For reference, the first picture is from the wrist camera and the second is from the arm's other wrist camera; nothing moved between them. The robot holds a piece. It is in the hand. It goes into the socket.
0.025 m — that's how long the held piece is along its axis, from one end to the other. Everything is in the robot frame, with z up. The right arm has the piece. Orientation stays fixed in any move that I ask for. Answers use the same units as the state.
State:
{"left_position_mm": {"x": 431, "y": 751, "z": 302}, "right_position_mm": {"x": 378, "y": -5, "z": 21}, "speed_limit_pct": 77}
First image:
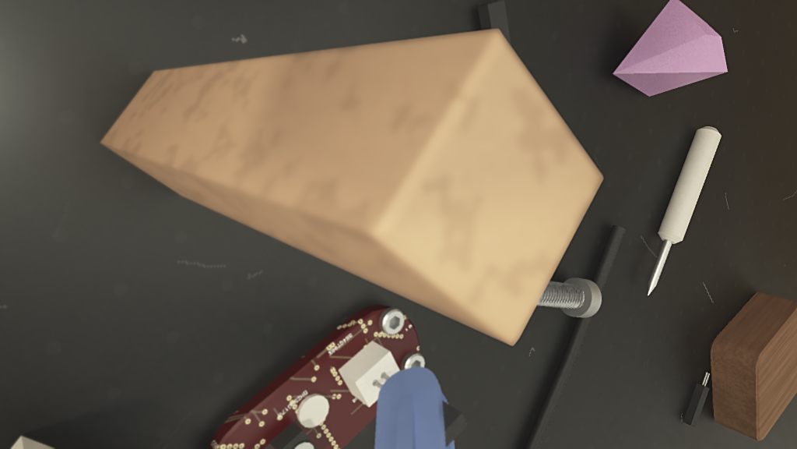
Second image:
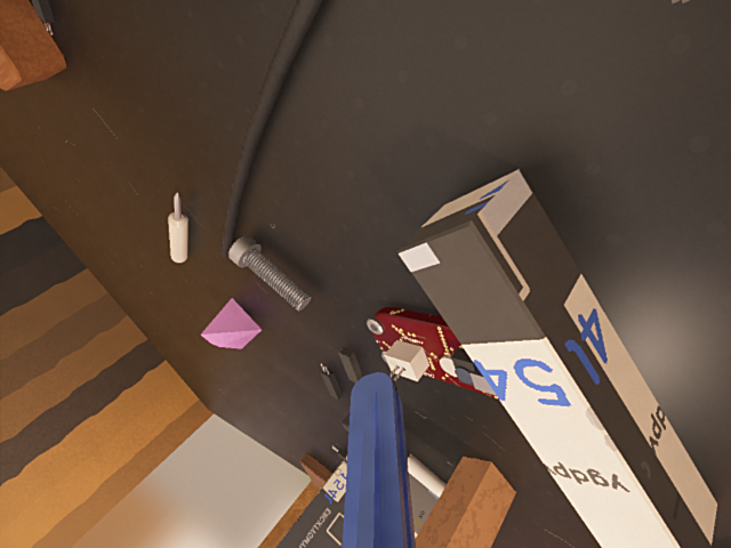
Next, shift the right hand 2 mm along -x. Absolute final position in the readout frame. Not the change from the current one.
{"x": 376, "y": -5, "z": 21}
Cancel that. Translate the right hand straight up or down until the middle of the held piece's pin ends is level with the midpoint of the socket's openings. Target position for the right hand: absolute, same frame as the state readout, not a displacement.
{"x": 378, "y": -5, "z": 21}
